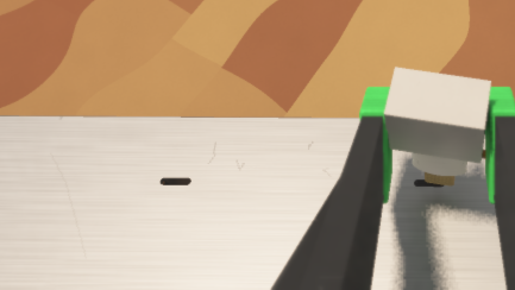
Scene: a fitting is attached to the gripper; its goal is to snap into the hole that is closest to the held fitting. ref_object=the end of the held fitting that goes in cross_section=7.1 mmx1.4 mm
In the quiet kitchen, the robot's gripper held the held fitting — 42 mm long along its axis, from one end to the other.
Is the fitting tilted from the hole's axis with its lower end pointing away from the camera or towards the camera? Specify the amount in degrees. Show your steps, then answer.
Lower end at (439, 181)
30 mm back along its center line: (438, 125)
If it were straight, that would be at (439, 129)
The difference has a component of 4.1 px away from the camera
At about 4.67 px/mm, that's 4.1 / 4.67 = 0.9 mm
Its back end leans asin(0.9 / 30) = 2° that way, so its lower end points towards the camera
Answer: towards, 2°
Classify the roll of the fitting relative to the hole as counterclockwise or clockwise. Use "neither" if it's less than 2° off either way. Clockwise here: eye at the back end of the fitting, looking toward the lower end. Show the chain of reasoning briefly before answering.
Across its lower end, its midline runs from (425, 179) to (454, 183)
Matched to the hole, that would run from (424, 181) to (454, 181)
So it's rolled about 9° clockwise
Answer: clockwise
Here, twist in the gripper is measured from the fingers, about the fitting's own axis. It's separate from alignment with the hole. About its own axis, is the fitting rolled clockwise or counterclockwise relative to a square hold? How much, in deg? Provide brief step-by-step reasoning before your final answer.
Across its lower end, its midline runs from (425, 179) to (454, 183)
Square in the fingers, that would run from (424, 181) to (454, 181)
So it's rolled about 10° clockwise
Answer: clockwise, 10°
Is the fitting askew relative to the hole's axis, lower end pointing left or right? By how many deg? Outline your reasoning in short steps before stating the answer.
Lower end at (439, 181)
30 mm back along its center line: (438, 125)
If it were straight, that would be at (439, 129)
The difference has a component of 0.8 px left
At about 4.98 px/mm, that's 0.8 / 4.98 = 0.2 mm
Its back end leans asin(0.2 / 30) = 0° that way
Answer: 0°
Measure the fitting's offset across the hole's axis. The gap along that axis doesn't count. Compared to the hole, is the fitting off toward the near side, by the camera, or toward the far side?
Toward the near side, 1.1 mm.
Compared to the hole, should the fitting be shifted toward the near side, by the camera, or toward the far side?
Toward the far side, 1.1 mm.
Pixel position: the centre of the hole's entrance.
(429, 183)
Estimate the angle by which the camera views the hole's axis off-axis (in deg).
20°
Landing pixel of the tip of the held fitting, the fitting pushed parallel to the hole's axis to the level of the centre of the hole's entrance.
(439, 187)
